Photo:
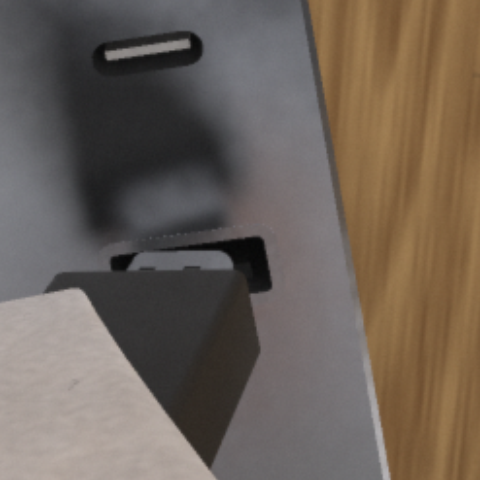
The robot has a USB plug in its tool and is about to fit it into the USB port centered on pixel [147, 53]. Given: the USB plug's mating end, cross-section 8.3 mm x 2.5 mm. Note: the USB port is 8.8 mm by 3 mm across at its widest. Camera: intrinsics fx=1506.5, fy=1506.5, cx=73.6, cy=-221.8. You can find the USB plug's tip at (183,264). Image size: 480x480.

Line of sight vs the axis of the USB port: 23.9°
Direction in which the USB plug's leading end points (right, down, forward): [0.35, -0.20, 0.92]
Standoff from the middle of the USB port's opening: 2.2 mm
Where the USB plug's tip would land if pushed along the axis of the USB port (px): (183,249)
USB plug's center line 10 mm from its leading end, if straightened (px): (183,339)
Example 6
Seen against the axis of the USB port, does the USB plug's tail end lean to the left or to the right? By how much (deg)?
Left, 16.4°
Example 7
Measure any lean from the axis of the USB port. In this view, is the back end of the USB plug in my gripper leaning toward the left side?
Yes
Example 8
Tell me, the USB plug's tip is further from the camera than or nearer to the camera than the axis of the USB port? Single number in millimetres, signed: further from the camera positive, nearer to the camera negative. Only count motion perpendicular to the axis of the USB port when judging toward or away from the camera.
+16.7
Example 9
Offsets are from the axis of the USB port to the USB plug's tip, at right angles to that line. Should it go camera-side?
Yes.
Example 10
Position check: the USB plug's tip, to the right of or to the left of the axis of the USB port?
Right
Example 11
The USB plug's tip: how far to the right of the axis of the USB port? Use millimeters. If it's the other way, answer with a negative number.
+3.2
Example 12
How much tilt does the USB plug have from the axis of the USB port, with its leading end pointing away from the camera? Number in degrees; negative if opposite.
+1.3
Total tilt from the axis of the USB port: 16.4°
